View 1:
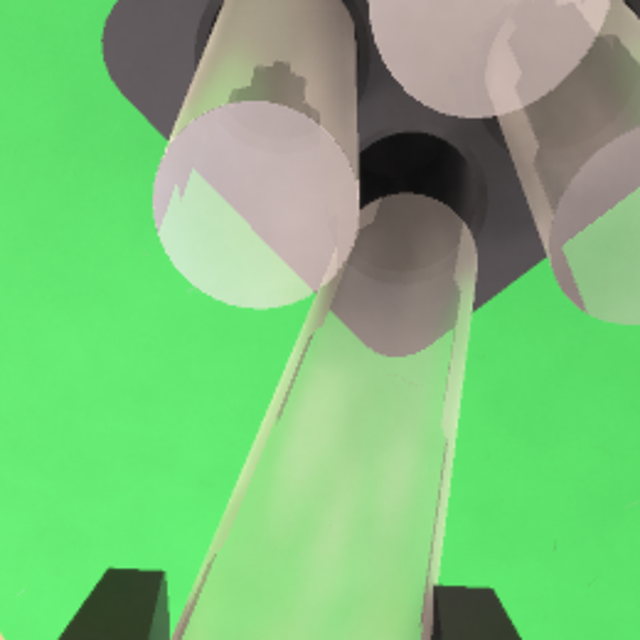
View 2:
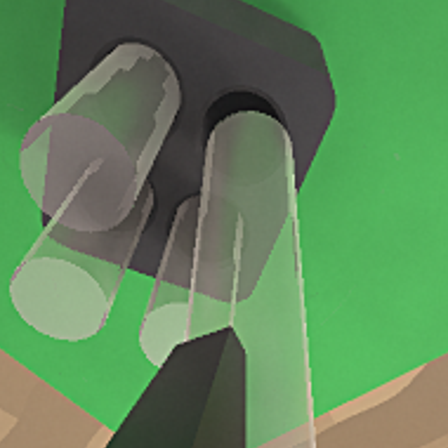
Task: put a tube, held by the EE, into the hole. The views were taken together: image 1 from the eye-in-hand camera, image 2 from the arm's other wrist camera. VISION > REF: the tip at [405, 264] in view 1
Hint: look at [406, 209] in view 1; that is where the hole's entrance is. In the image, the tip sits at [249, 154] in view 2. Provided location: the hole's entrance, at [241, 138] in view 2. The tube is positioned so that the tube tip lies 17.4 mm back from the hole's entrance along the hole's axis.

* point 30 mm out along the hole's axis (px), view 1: [414, 276]
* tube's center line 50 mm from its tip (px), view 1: [370, 395]
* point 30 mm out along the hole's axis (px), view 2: [235, 172]
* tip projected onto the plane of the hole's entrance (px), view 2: [251, 135]
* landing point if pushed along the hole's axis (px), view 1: [401, 226]
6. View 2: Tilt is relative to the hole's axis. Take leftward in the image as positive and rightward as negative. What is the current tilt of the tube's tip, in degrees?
3°
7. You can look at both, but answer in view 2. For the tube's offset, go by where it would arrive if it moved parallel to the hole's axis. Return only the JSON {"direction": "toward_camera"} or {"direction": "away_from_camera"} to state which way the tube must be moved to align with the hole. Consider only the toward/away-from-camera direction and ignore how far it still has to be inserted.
{"direction": "away_from_camera"}
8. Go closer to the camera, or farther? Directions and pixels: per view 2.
Farther.
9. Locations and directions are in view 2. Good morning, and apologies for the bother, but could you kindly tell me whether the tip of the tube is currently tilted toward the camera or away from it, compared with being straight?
Toward
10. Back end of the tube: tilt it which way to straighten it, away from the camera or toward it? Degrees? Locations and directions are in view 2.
Toward the camera, 9°
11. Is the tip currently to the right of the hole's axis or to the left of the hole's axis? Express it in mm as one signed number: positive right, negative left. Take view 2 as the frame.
3.3
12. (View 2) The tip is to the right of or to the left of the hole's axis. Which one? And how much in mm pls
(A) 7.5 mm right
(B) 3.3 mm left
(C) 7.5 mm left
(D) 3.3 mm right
D
